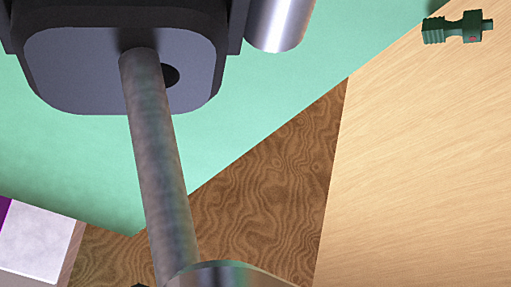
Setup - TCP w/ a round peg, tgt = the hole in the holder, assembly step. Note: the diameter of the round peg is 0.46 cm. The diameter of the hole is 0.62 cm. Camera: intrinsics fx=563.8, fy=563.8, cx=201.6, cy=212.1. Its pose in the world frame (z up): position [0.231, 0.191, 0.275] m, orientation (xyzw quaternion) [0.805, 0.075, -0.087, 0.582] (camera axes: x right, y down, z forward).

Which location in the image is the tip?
[138, 60]
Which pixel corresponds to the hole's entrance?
[153, 76]
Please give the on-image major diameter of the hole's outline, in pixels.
52 px
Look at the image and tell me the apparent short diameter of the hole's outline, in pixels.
28 px
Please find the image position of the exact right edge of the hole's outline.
[179, 76]
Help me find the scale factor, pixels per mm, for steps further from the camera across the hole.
4.5
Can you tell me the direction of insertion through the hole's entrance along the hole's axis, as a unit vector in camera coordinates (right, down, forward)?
[-0.04, -0.95, 0.31]
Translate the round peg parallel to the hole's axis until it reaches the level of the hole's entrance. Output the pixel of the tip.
[138, 56]
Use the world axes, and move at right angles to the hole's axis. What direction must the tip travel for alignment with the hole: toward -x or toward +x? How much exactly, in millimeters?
+x, 1.4 mm
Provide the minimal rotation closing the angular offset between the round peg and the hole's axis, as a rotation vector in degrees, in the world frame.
[2, -9, -1]
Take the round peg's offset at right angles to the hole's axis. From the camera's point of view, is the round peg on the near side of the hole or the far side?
The near side.
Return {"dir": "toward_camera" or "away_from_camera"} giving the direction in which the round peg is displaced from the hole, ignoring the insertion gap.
{"dir": "toward_camera"}
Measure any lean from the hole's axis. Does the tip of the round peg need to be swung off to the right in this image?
Yes.
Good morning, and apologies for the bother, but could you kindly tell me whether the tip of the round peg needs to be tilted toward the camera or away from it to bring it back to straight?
Toward
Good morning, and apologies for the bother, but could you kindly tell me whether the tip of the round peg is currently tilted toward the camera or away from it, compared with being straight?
Away
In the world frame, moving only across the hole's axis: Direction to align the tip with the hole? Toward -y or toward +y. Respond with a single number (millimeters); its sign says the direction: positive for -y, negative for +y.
+4.3
